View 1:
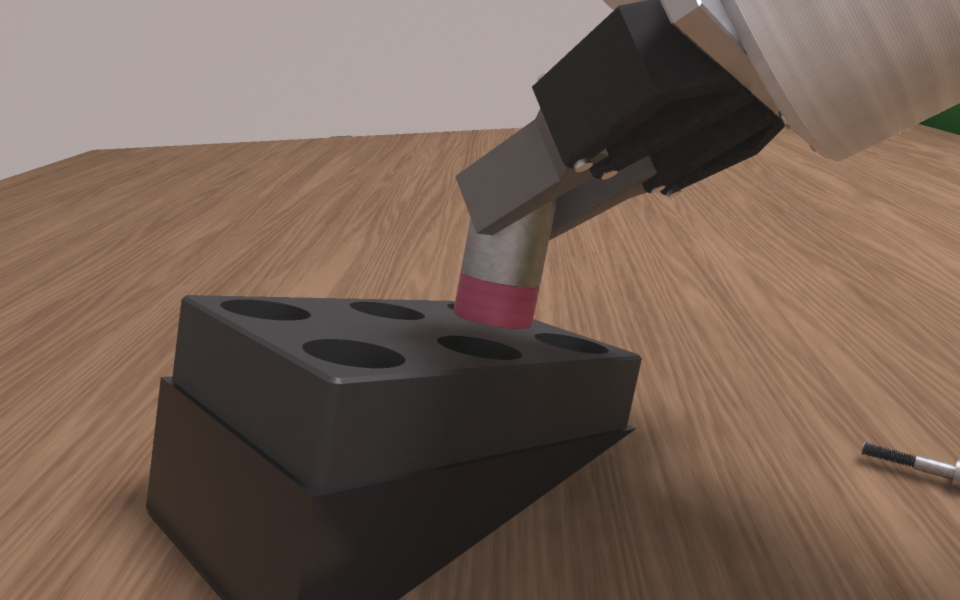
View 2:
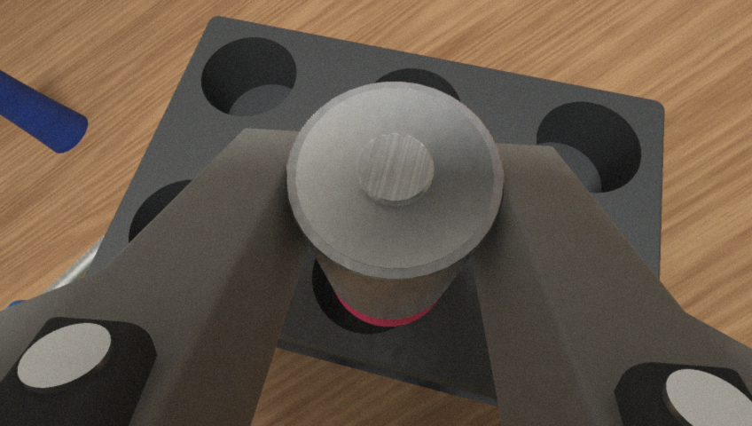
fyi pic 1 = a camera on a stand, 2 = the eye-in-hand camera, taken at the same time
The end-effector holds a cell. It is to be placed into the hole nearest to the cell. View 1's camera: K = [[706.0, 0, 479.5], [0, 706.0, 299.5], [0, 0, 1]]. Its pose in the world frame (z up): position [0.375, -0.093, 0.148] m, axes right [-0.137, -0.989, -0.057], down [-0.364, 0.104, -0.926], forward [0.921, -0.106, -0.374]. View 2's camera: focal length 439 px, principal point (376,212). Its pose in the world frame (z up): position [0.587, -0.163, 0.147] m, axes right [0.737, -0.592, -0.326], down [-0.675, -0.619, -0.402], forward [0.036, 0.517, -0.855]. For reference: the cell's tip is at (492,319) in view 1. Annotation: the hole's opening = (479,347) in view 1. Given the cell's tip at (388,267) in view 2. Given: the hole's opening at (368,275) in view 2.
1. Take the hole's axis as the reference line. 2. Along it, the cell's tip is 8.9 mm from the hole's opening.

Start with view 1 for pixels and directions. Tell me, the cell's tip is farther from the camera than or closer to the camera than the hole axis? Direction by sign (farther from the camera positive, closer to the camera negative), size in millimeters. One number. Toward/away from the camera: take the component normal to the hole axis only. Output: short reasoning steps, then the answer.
View 1: tip at (492,319), hole at (479,347)
View 2: tip at (388,267), hole at (368,275)
Let g be the gap along the axis, d the offset away from view 1's camera, and s the offset to the right in view 1
s ≈ 2.4 mm
In view 1 it looks 9.6 mm out along the axis: 0.98 g + 0.21 d = 9.6
In view 2 it looks 4.5 mm across the axis (right is positive): 0.94 d + 0.35 s = 4.5
Solving: g = 9.0 mm, d = 3.9 mm
Final answer: 3.9

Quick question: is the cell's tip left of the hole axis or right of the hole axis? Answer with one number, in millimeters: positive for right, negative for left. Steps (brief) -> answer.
Tip at (492,319), hole at (479,347)
Gap along the axis ≈ 8.9 mm
Pushed straight in, it lands at (487,346)
Its miss has a component of 7.4 px right
Scale that way ≈ 3.09 px/mm
Offset = 7.4 / 3.09 = 2.4 mm
Final answer: 2.4

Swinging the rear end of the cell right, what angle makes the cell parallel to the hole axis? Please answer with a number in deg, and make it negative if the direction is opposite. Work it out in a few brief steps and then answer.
Tip at (492,319)
20 mm back along its center line: (503,259)
If it were straight, that would be at (503,259)
The difference has a component of 0.3 px right
At about 3.12 px/mm, that's 0.3 / 3.12 = 0.1 mm
Its rear end leans asin(0.1 / 20) = 0° that way
Final answer: 0

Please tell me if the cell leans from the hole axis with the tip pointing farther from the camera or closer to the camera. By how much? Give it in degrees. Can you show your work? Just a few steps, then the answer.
If it were straight, the cell would be seen about 80° from end-on
It's seen about 80° from end-on
Its rear end leans 80 - 80 = 0°
Final answer: 0°
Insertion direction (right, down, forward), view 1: [-0.18, 0.97, 0.15]
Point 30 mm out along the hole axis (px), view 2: (364,239)
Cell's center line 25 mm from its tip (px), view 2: (390,234)
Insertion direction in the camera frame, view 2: [0.01, 0.35, 0.94]
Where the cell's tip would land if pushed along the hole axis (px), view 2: (387,276)
